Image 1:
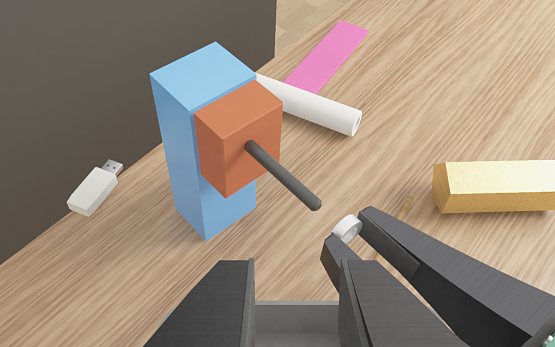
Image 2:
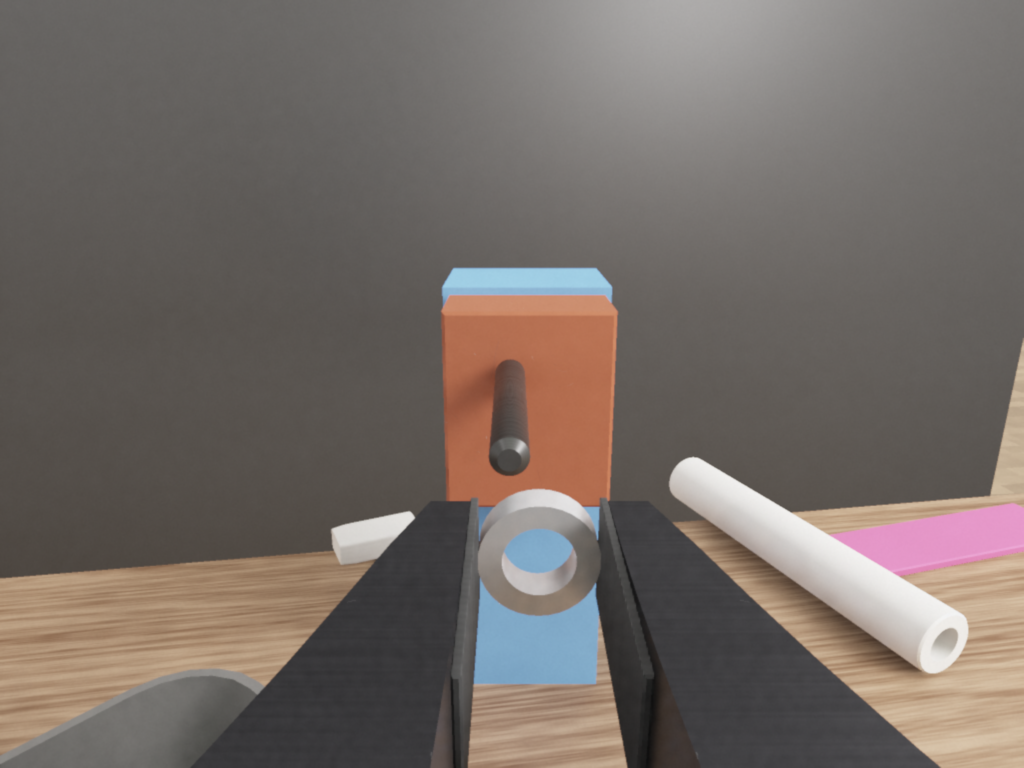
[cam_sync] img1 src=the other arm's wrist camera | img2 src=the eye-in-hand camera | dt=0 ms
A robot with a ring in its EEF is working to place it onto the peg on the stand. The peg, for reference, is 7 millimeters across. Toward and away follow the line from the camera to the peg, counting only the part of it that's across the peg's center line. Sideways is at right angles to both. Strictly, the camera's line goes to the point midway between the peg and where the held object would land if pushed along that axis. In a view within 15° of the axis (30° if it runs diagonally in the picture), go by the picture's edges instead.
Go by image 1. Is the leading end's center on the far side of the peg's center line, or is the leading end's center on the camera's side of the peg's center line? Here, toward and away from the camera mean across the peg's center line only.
far side
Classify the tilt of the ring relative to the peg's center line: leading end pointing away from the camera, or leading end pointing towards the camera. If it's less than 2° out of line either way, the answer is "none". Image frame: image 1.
none
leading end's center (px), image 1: (340,228)
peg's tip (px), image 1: (318,207)
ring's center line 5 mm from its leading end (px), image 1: (348,235)
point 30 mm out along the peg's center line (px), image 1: (364,249)
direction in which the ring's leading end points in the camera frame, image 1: [-0.66, -0.60, 0.45]
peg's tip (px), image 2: (509,460)
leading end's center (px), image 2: (537,542)
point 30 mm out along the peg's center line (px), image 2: (508,554)
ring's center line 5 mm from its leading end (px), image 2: (539,559)
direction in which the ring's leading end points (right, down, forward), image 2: [0.00, -0.29, 0.96]
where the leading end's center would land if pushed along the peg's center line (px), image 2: (535,506)
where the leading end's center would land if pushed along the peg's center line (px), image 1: (323,212)
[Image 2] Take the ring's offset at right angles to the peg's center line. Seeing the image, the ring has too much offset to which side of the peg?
The right
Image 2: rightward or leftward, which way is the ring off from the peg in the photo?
rightward
